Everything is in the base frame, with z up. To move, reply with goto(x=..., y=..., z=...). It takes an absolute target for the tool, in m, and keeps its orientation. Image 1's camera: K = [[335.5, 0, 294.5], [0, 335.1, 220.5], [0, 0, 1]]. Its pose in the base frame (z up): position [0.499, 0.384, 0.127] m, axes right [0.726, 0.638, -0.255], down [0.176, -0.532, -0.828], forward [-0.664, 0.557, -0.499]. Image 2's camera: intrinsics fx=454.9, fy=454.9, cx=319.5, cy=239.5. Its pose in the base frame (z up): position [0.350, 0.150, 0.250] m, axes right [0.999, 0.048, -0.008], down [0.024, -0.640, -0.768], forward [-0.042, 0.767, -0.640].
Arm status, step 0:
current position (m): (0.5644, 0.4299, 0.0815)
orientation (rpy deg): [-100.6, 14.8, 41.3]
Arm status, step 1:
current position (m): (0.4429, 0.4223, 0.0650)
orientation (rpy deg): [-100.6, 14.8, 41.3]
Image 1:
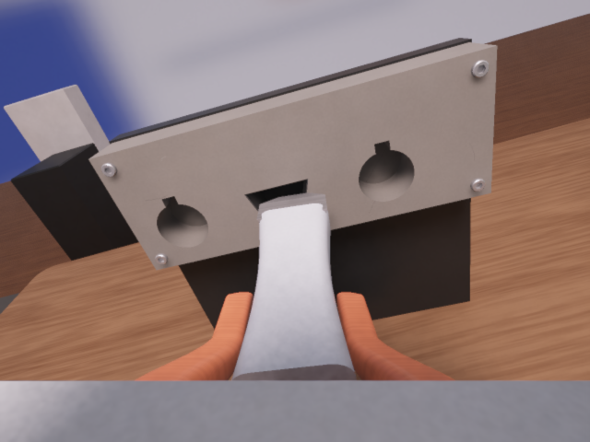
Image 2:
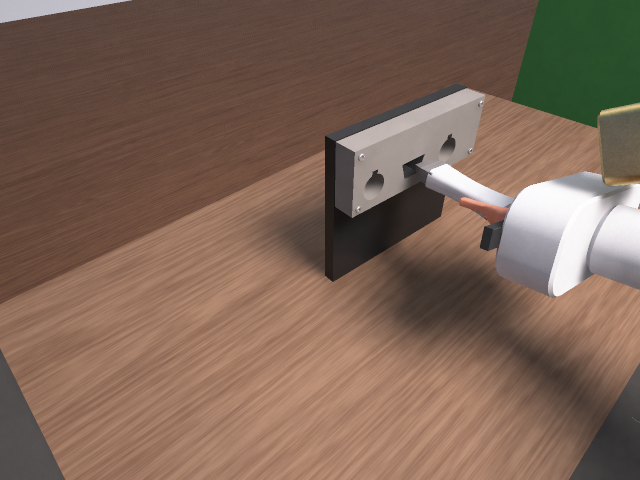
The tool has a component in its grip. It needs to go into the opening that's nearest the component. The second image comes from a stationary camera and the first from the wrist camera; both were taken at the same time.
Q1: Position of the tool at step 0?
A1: (0.5644, 0.4299, 0.0815)
